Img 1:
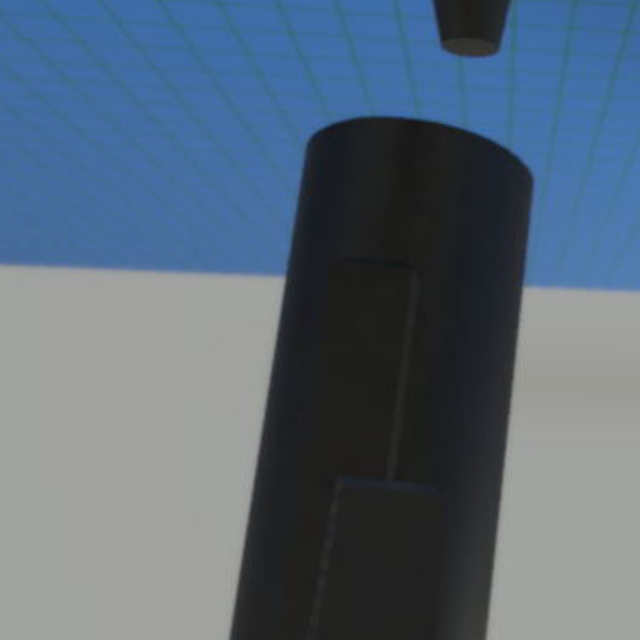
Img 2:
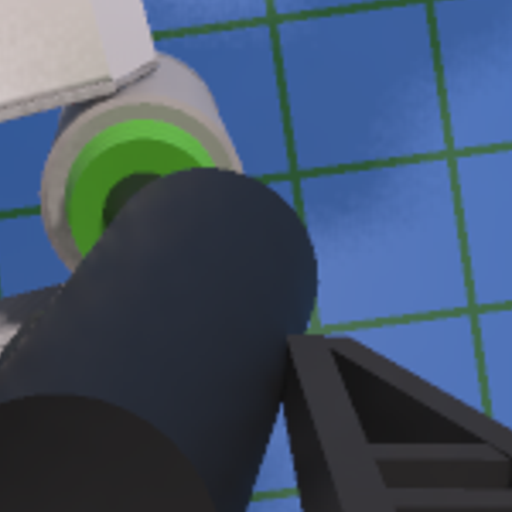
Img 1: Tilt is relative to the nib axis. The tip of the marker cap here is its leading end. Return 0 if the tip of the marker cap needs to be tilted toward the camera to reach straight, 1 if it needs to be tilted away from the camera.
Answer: 0
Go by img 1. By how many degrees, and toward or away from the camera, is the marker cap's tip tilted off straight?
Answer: 11 degrees, away from the camera.
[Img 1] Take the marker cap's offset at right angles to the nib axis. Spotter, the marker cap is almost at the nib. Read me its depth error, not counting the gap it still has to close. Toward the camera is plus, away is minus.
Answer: -4 mm
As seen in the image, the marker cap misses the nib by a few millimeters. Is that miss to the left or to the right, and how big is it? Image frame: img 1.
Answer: To the left, 3 mm
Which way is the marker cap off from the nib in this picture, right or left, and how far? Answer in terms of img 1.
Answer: Left, 3 mm
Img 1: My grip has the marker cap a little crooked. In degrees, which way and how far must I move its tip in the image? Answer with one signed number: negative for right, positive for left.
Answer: 5°
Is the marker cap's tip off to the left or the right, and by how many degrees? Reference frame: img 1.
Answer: The right, 5°
